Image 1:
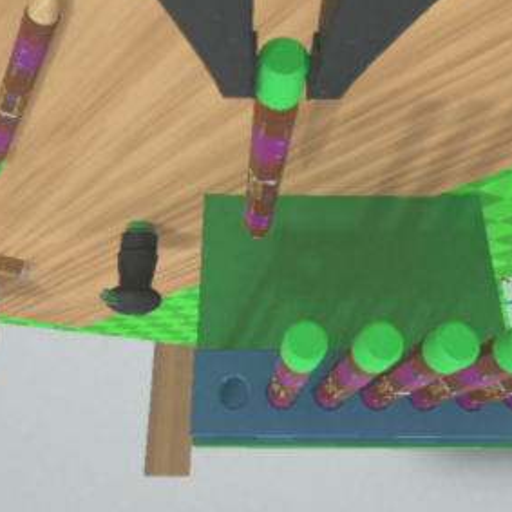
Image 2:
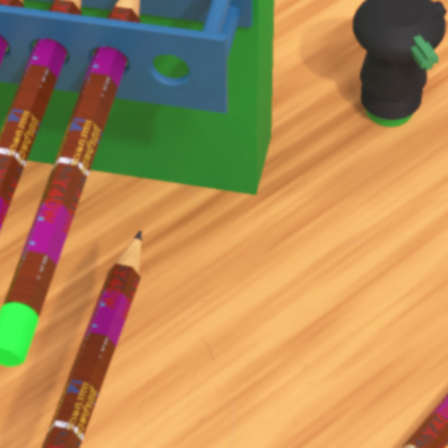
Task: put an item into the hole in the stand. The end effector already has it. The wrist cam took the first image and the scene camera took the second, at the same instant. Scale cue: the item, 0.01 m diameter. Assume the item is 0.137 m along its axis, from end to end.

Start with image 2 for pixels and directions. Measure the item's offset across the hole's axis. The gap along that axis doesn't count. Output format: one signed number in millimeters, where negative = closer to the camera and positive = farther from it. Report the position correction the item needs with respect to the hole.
-53.8
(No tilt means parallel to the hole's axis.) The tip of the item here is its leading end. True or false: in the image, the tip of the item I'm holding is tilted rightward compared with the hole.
True
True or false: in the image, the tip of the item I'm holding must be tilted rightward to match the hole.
False
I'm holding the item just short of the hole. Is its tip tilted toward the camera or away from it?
Away from the camera.
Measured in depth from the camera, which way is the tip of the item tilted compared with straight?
Away from the camera
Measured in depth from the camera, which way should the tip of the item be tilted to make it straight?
Toward the camera
